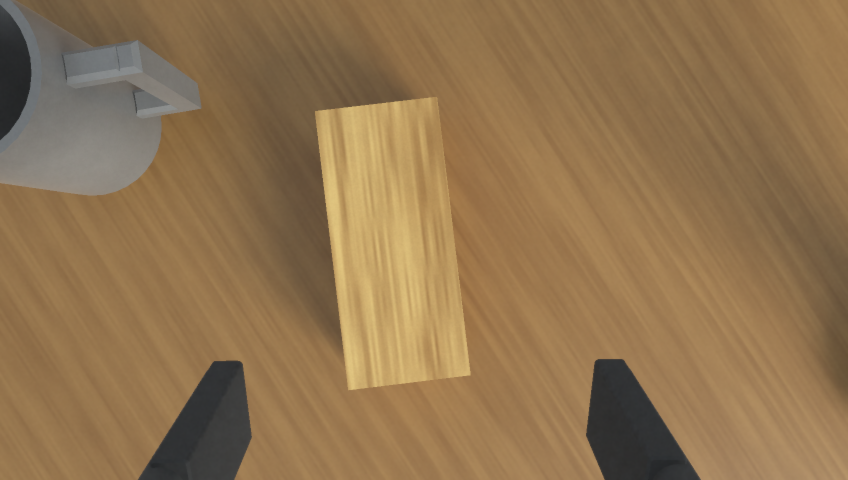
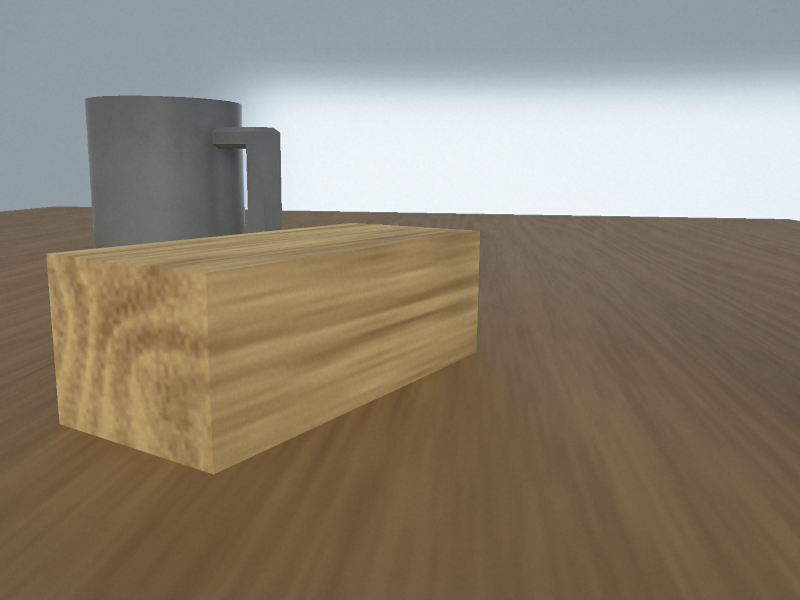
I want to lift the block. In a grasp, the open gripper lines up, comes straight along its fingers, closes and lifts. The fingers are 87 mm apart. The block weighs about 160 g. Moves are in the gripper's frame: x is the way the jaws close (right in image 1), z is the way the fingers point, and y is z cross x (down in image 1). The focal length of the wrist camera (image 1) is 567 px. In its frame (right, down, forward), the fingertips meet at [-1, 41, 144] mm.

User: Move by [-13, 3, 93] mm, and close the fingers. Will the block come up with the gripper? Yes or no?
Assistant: No

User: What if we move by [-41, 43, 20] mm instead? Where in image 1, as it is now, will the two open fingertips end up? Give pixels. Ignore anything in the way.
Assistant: [148, 478] and [427, 477]
